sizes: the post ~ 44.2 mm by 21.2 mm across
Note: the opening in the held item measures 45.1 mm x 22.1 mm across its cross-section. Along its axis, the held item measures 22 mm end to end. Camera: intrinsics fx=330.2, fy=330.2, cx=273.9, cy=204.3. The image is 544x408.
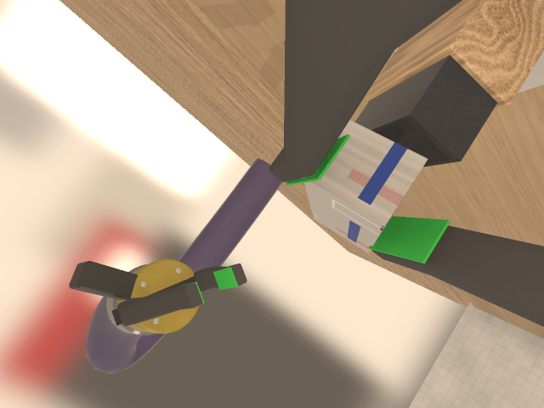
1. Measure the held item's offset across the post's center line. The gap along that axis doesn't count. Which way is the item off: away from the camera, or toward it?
away
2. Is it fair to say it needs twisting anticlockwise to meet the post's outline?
No
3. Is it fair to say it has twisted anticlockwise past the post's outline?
Yes
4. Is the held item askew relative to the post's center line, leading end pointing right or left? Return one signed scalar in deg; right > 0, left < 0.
0.0
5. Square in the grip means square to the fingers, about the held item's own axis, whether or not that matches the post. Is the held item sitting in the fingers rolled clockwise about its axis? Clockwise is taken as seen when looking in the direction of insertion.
no
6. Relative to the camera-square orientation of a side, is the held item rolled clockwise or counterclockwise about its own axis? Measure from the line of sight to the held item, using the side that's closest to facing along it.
counterclockwise
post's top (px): (390, 150)
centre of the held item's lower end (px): (375, 169)
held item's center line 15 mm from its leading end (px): (352, 204)
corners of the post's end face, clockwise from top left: (340, 142), (409, 114), (460, 161), (378, 173)
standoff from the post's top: 8 mm
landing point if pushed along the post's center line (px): (387, 152)
